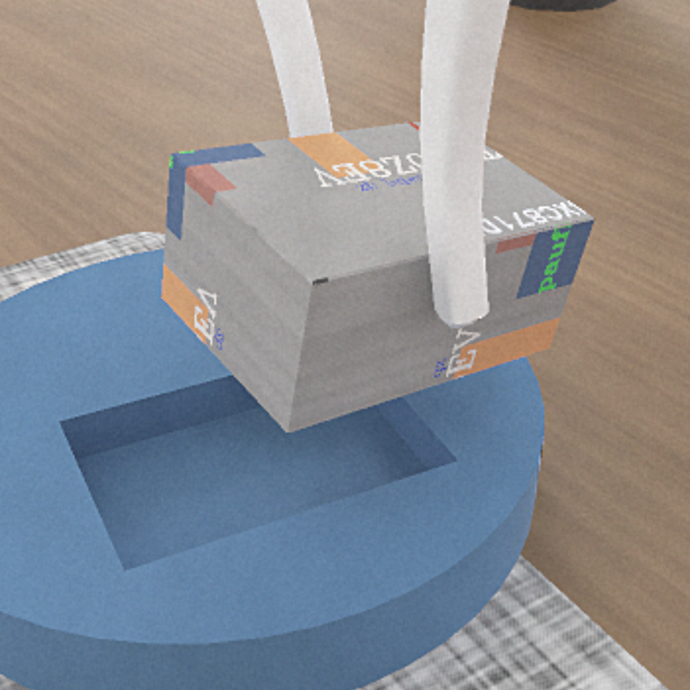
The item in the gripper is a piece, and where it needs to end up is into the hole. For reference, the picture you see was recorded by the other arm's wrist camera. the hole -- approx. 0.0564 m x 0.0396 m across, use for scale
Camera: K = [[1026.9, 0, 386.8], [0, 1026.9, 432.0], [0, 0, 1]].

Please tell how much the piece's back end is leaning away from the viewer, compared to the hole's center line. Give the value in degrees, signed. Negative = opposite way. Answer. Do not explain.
-2

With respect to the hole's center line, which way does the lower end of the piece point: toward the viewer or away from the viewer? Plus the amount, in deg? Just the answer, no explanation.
2 degrees away

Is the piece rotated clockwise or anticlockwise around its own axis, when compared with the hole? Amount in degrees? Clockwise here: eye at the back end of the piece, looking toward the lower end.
10 degrees anticlockwise

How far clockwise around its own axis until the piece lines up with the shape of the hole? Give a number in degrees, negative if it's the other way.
10

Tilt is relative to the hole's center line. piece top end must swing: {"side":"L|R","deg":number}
{"side":"L","deg":10}

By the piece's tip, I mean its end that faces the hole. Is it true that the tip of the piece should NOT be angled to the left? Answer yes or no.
yes

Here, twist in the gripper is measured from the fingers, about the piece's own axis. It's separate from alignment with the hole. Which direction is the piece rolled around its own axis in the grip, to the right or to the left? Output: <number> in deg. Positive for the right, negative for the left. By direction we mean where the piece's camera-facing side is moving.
11

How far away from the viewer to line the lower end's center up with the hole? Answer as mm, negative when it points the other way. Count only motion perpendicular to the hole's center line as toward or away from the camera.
-10.1

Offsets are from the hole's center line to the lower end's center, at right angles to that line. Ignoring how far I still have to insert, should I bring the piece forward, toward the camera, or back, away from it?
I should bring it forward.
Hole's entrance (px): (254, 440)
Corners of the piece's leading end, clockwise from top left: (161, 298), (416, 243), (549, 349), (287, 435)
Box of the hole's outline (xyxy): [58, 342, 458, 570]
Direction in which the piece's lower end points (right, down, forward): [-0.19, 0.76, 0.62]
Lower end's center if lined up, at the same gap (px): (248, 362)
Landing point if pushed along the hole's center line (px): (360, 401)
